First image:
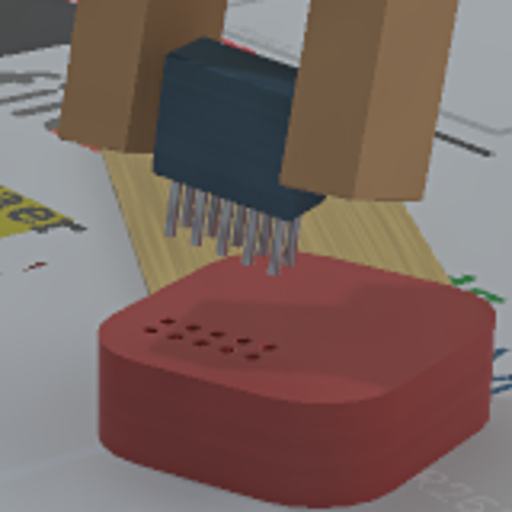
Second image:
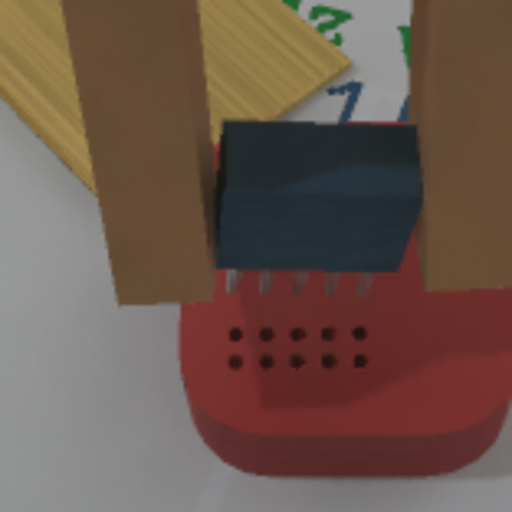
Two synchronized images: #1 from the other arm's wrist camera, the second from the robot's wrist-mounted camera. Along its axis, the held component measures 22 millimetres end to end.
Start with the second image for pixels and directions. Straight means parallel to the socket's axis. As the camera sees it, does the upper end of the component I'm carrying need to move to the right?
No

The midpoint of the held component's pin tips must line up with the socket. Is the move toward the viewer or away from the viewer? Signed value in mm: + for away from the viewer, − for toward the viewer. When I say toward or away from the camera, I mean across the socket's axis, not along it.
-4

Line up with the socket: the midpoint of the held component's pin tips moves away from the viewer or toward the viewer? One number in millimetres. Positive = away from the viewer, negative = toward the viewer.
-4

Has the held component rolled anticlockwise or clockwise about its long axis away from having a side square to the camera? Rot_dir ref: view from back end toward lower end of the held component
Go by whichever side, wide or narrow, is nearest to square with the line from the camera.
anticlockwise

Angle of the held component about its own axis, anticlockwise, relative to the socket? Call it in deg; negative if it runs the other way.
2

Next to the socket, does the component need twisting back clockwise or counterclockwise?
clockwise
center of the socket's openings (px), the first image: (209, 338)
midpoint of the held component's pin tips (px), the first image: (229, 249)
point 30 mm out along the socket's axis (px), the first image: (213, 87)
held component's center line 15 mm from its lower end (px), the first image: (246, 128)
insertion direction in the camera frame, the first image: [-0.02, 0.90, 0.44]
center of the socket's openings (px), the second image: (297, 347)
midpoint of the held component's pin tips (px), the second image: (296, 275)
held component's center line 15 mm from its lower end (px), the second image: (313, 199)
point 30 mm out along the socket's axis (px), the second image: (289, 200)
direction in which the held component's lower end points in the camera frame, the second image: [-0.09, 0.49, 0.87]
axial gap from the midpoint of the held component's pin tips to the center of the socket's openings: 10 mm
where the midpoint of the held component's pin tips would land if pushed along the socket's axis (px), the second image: (298, 318)
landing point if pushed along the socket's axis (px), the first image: (227, 329)
